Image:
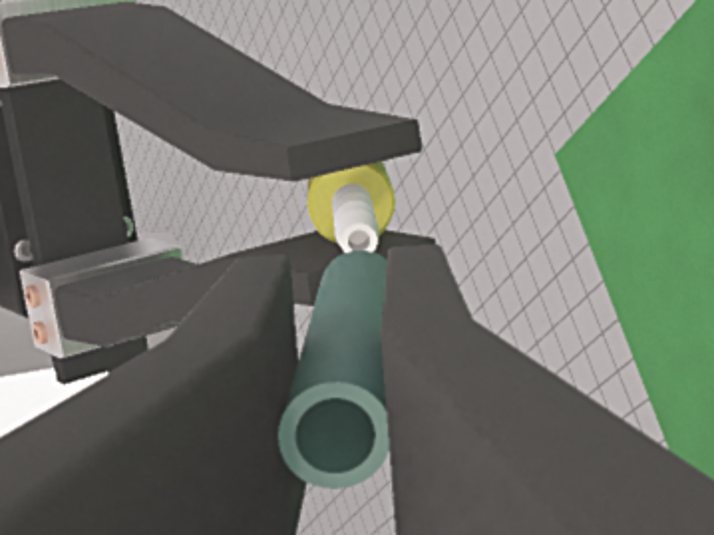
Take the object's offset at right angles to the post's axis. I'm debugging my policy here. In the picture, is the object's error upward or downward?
Downward
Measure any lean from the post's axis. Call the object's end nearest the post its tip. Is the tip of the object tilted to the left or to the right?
The tip is tilted to the right.
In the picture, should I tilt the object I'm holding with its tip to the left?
Yes
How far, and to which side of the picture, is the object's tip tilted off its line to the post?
5° to the right
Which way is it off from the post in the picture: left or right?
Left
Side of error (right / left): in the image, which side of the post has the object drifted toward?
Left
